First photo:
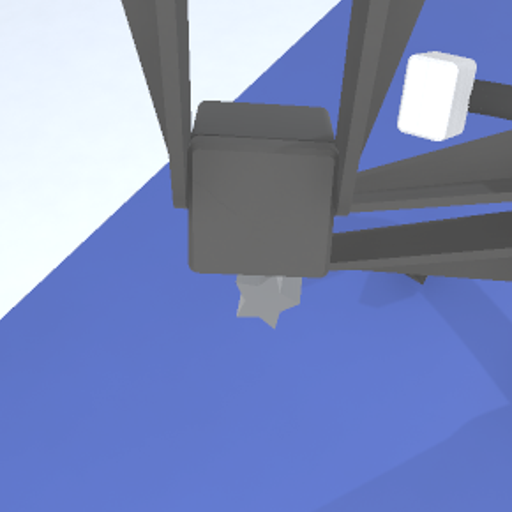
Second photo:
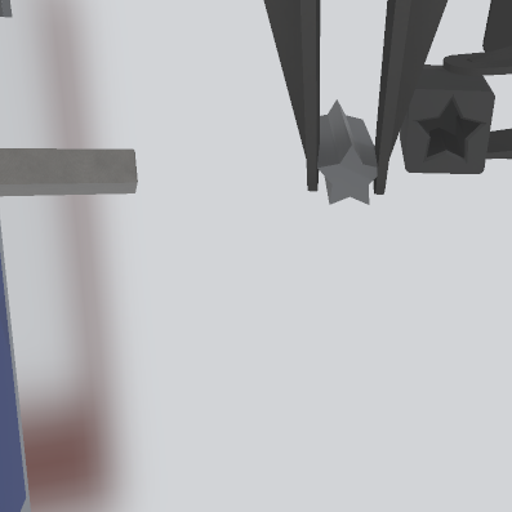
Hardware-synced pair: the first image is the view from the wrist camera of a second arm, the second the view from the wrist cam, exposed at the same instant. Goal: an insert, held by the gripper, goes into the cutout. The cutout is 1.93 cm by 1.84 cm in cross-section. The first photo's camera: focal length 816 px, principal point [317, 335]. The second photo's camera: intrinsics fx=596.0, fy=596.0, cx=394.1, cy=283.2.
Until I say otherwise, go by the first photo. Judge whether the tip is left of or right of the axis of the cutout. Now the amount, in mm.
Right, 0.6 mm
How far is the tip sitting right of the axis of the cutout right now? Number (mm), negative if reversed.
0.6
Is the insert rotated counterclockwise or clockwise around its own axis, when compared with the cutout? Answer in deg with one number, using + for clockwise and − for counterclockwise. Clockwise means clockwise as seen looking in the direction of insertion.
2
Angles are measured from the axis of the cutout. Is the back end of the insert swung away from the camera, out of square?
No
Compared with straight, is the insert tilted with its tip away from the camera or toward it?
It's tilted with its tip away from the camera.
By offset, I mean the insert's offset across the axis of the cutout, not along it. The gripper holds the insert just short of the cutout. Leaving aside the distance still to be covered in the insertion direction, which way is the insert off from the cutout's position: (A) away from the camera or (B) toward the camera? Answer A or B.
A
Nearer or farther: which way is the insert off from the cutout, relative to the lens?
Farther
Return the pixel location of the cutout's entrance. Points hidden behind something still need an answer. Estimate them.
[261, 164]
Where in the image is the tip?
[264, 301]
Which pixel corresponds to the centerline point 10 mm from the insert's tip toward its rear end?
[268, 278]
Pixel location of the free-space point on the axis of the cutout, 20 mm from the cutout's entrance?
[261, 133]
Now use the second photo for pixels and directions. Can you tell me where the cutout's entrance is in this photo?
[448, 133]
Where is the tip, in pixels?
[336, 127]
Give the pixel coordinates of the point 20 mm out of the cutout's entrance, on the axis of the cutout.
[458, 161]
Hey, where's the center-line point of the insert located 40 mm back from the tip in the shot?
[349, 175]
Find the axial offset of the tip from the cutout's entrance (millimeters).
2.4 mm
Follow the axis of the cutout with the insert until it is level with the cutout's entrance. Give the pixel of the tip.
[336, 124]
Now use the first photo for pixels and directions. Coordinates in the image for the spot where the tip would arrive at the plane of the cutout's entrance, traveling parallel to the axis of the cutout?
[264, 307]
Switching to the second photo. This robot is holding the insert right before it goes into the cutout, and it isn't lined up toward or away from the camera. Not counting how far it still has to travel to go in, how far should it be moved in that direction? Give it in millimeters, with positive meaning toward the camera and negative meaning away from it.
-8.9 mm
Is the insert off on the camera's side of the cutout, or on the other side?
the camera's side
